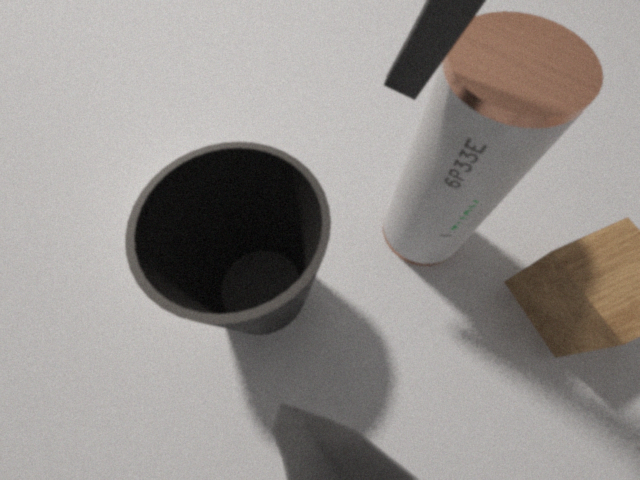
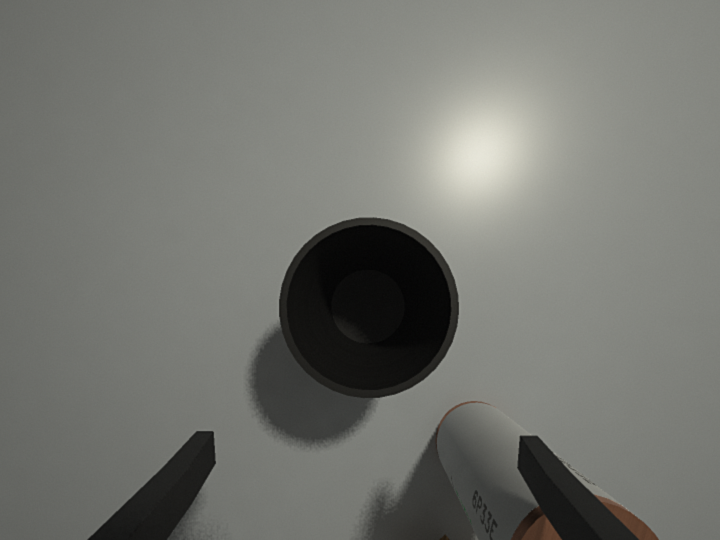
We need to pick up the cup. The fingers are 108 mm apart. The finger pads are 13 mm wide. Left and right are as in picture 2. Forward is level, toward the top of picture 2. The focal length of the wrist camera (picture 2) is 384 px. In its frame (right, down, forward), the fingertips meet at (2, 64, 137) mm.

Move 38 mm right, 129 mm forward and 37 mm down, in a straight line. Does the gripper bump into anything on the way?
No

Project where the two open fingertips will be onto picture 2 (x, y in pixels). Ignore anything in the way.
(332, 144) and (557, 144)
